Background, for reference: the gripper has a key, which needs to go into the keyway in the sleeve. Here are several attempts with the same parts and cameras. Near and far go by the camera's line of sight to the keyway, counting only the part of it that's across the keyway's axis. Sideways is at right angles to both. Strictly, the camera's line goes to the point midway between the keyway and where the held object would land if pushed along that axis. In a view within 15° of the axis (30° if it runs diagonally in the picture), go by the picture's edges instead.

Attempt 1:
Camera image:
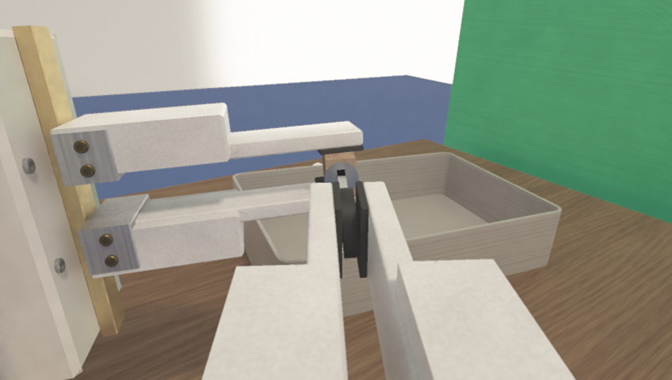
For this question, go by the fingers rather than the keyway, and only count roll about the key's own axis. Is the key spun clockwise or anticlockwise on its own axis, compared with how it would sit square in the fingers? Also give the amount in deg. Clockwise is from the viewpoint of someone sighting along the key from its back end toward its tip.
anticlockwise, 3.0°

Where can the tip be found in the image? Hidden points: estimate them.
(341, 178)

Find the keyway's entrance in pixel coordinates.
(341, 178)

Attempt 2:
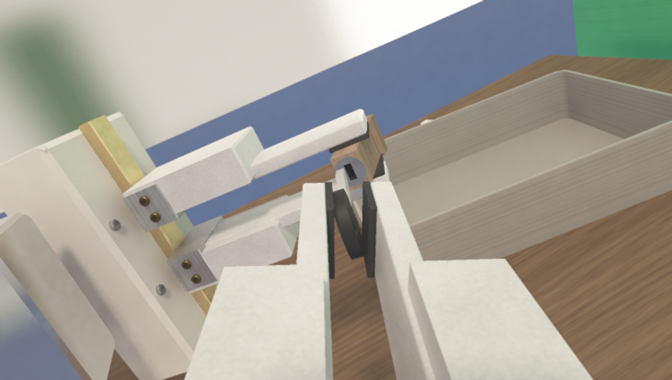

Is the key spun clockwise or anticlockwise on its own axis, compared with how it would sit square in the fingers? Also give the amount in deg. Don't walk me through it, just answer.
anticlockwise, 18.9°

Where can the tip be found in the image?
(340, 171)

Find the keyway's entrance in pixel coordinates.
(350, 171)

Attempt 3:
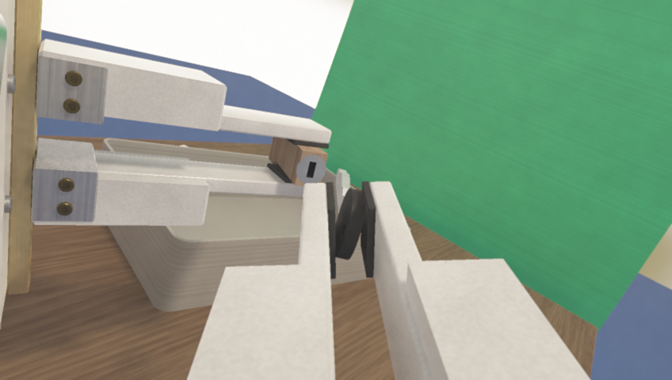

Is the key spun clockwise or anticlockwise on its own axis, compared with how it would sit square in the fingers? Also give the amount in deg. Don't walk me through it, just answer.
clockwise, 16.8°

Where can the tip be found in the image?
(341, 171)

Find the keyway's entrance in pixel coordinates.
(311, 169)

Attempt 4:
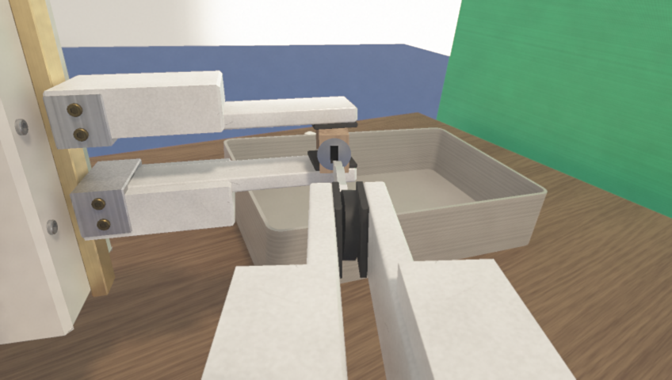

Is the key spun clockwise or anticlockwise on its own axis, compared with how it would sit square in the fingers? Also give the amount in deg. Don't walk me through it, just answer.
clockwise, 3.5°

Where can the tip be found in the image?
(336, 163)

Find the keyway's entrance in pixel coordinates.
(334, 154)

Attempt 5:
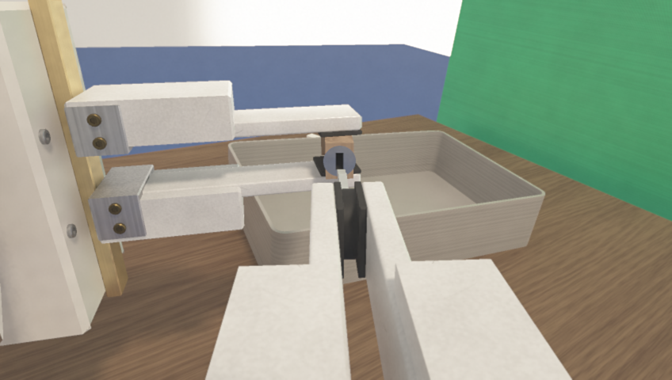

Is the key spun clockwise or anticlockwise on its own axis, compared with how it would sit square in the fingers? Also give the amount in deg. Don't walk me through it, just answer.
0.0°

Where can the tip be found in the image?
(341, 171)

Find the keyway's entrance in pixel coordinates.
(339, 161)

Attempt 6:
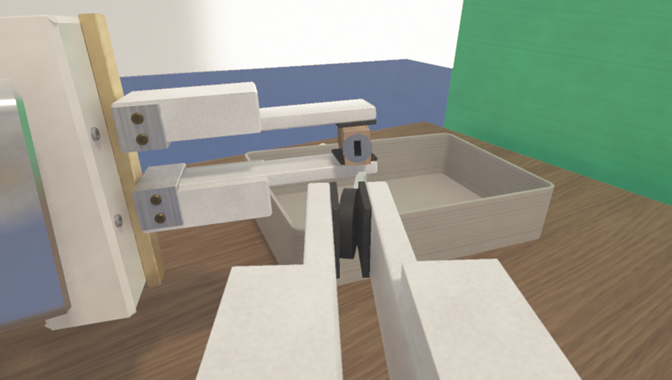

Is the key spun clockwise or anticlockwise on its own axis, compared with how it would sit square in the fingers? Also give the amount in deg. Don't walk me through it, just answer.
anticlockwise, 0.1°

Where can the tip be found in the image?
(363, 174)

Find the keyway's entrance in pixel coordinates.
(357, 148)

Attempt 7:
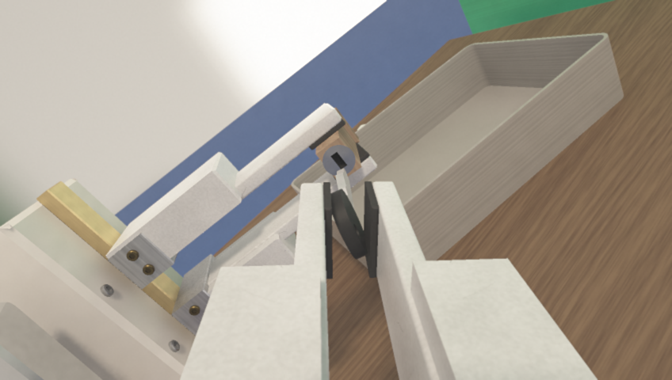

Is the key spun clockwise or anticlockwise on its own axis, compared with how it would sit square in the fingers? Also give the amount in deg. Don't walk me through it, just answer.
anticlockwise, 24.6°

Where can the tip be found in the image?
(341, 171)

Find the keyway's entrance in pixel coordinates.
(339, 160)
